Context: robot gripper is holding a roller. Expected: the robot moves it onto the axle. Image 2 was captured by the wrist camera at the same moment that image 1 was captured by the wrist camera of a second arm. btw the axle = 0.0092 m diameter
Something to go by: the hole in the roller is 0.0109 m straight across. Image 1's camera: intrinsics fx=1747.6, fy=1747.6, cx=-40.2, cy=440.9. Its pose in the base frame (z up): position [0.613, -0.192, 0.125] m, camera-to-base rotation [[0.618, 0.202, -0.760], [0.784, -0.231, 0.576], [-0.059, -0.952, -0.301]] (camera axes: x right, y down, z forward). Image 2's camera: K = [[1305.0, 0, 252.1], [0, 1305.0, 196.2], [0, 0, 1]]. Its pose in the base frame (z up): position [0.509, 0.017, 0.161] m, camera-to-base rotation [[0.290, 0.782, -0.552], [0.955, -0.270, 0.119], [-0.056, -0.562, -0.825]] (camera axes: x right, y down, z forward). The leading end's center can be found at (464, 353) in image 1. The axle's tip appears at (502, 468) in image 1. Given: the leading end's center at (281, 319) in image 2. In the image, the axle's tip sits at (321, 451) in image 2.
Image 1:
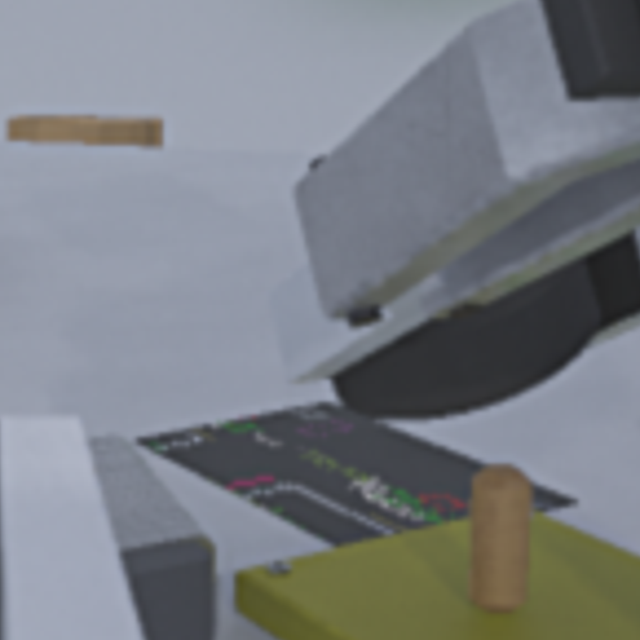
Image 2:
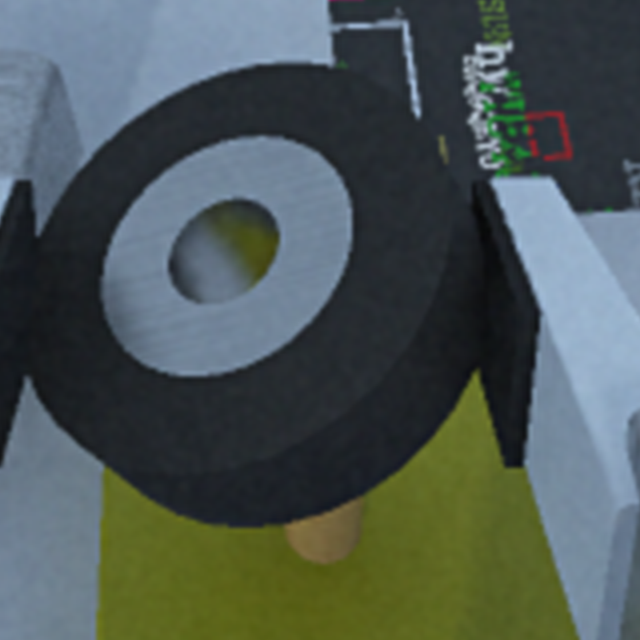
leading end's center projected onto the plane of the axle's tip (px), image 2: (287, 400)
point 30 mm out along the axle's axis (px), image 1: (509, 282)
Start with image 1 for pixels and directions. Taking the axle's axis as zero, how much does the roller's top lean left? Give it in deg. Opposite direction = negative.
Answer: 17
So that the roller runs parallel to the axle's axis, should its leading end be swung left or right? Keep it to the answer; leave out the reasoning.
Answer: left
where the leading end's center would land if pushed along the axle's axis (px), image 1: (461, 462)
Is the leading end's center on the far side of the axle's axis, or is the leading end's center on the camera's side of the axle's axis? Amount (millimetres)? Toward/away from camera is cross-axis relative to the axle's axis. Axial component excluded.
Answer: far side, 3 mm
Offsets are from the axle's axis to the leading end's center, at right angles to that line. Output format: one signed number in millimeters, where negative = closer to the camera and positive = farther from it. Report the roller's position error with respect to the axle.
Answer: 3
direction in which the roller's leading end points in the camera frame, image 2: [0.40, 0.53, 0.74]
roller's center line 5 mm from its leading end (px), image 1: (455, 326)
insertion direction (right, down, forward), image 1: [0.06, 0.95, 0.30]
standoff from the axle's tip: 18 mm
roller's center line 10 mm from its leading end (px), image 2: (238, 268)
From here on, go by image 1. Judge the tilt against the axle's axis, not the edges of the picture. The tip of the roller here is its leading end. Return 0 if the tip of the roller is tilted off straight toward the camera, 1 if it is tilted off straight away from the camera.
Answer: 1
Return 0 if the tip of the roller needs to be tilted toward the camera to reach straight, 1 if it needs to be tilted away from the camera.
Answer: 0
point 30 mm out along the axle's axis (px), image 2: (316, 310)
